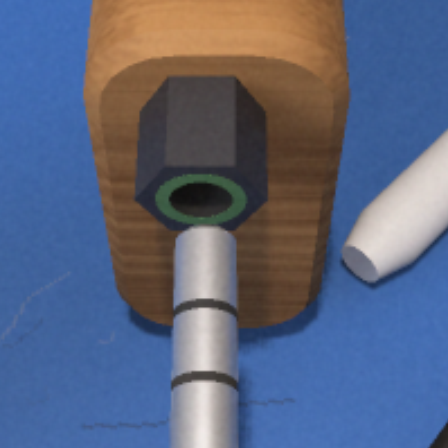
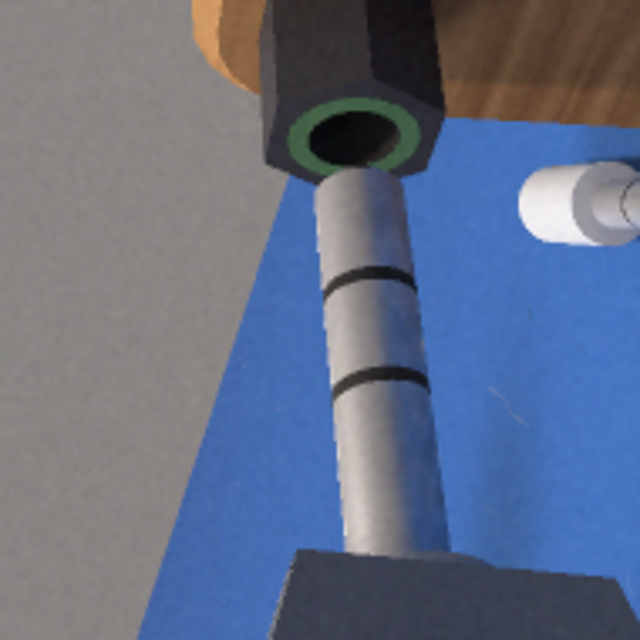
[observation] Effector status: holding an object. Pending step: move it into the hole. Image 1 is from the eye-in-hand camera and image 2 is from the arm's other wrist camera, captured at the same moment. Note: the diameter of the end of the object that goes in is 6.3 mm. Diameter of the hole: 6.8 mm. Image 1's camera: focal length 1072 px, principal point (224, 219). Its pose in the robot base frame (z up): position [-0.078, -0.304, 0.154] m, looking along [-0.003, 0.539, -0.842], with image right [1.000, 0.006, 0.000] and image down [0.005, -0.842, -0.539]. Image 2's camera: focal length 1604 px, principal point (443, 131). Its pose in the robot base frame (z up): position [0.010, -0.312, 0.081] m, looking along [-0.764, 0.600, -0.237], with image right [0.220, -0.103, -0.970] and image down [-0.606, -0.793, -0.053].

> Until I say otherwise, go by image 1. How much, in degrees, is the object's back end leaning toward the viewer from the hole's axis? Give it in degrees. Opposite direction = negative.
-1.0
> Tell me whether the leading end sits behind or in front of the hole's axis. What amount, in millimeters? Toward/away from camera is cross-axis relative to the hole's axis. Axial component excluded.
In front, 0.2 mm
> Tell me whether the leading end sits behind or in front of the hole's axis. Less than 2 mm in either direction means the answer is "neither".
neither
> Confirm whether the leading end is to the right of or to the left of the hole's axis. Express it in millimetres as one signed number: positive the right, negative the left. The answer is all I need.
0.6
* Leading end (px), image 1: (206, 235)
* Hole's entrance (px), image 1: (201, 200)
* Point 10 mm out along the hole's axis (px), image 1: (199, 283)
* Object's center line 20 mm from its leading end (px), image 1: (204, 419)
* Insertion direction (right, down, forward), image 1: [0.01, -0.84, 0.54]
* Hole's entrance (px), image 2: (354, 138)
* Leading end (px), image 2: (358, 183)
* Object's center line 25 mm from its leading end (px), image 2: (394, 512)
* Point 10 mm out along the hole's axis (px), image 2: (364, 254)
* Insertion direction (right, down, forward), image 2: [-0.10, -0.79, 0.60]
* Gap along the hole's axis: 4.4 mm
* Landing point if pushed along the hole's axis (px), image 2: (353, 133)
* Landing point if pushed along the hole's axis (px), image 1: (206, 199)
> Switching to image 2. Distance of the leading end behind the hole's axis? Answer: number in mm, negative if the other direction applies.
-0.6
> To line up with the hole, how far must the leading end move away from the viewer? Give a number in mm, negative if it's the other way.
0.6
